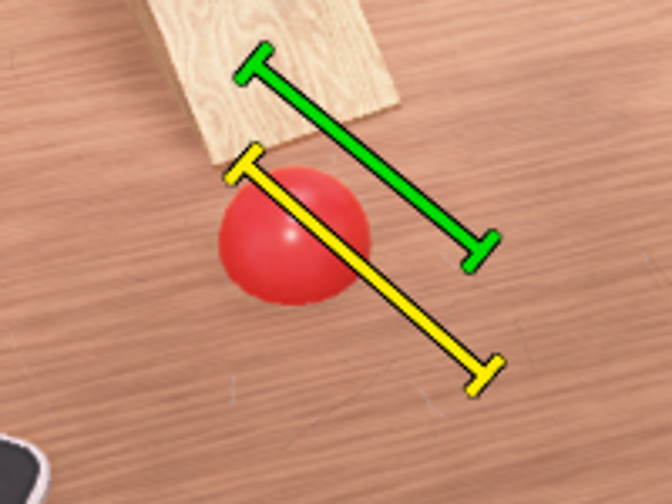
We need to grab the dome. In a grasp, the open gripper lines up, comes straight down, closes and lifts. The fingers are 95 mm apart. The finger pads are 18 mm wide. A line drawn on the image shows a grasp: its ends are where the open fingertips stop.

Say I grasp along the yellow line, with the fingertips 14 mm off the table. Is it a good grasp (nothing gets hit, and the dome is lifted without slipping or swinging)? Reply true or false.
false
